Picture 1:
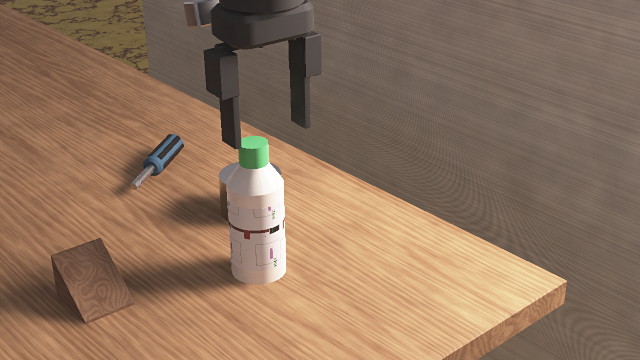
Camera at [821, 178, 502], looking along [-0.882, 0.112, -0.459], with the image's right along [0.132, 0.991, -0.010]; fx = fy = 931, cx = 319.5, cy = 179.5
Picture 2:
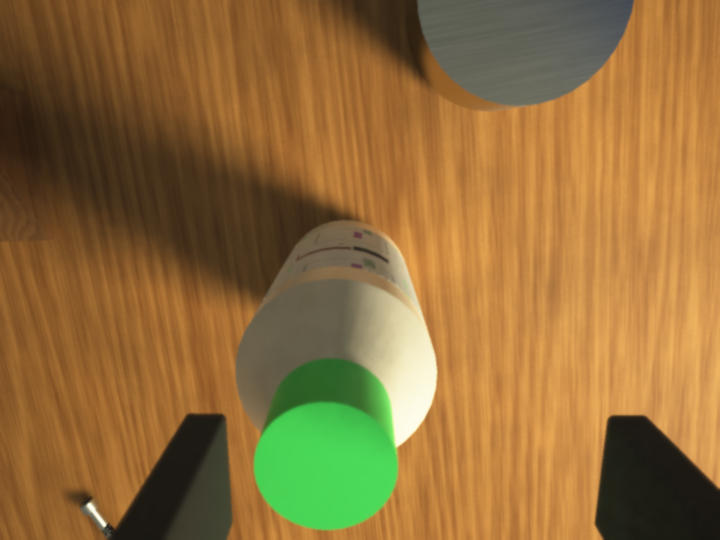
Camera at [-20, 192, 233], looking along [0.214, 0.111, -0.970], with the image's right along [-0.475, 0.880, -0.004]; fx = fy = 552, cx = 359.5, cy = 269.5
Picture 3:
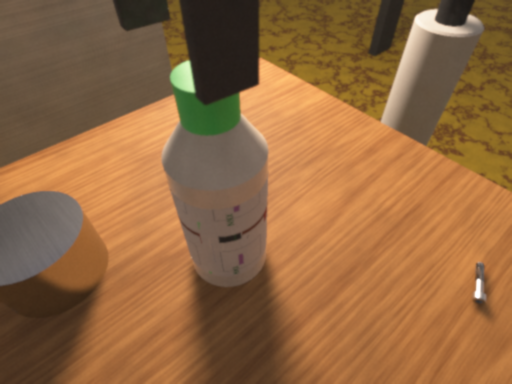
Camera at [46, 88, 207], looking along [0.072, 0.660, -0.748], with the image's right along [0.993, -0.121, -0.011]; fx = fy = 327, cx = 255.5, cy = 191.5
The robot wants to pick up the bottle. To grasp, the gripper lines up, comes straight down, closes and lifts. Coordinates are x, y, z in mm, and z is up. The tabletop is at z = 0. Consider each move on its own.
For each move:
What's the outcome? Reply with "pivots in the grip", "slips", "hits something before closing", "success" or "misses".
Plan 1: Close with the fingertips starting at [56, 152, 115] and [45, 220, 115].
hits something before closing
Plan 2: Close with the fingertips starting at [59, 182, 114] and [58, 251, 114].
slips
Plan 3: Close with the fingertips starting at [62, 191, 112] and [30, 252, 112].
success
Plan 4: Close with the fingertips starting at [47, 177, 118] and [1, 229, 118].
slips
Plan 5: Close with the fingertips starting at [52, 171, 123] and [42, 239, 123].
success
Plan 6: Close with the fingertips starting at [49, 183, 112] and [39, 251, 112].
success
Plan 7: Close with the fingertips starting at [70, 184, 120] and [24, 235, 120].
success
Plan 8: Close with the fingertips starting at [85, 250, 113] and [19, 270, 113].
misses
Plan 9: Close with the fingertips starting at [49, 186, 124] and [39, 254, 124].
success
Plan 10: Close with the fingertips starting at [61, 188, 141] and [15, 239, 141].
misses
